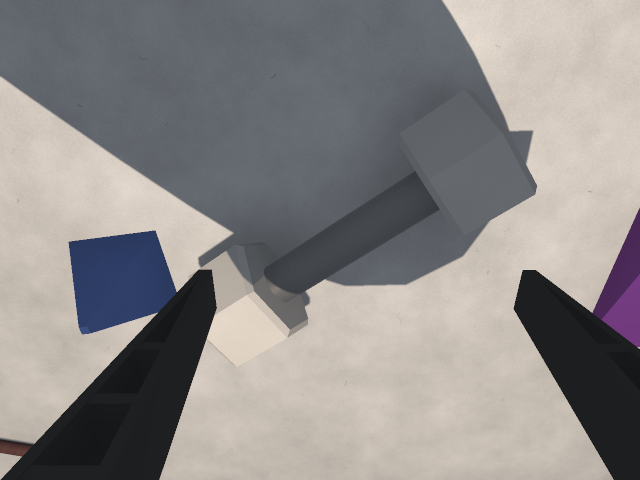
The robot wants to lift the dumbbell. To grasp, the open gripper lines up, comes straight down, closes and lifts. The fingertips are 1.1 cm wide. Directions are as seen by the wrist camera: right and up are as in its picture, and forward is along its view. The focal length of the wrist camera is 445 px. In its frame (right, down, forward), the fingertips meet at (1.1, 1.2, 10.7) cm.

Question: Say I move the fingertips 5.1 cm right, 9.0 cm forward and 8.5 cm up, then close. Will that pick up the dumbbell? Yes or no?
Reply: No

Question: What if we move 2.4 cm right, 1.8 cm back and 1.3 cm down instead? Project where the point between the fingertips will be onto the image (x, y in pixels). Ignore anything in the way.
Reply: (496, 363)

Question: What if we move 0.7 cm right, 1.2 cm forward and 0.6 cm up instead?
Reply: (385, 261)

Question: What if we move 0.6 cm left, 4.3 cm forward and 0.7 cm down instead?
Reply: (335, 297)

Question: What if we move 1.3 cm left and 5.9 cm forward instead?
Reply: (315, 271)

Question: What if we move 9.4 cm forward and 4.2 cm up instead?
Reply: (344, 172)

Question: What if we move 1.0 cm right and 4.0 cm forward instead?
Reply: (382, 276)

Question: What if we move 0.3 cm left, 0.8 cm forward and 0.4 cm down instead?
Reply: (352, 299)
